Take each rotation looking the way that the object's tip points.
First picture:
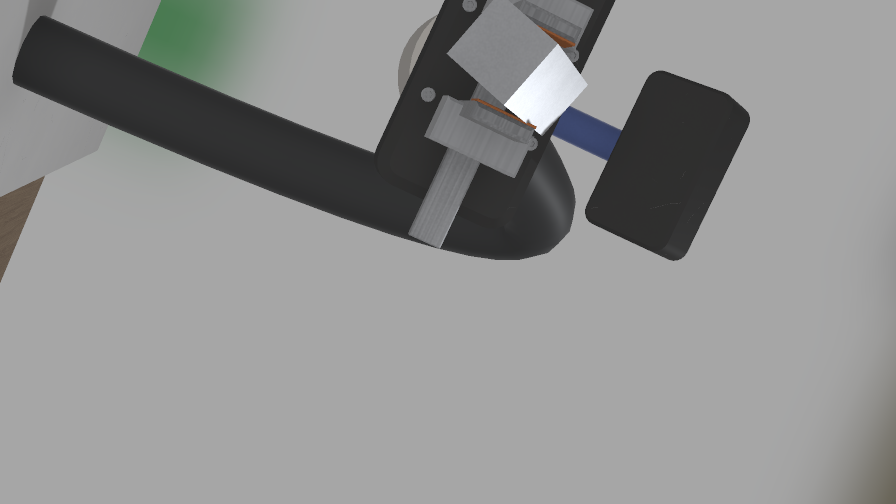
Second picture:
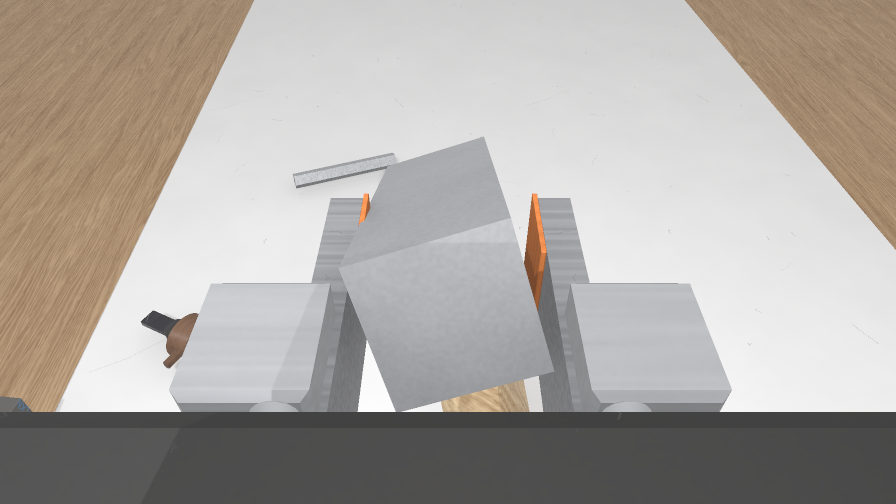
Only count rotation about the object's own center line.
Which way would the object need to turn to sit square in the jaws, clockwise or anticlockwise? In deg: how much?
17° clockwise

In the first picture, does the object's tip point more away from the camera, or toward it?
toward
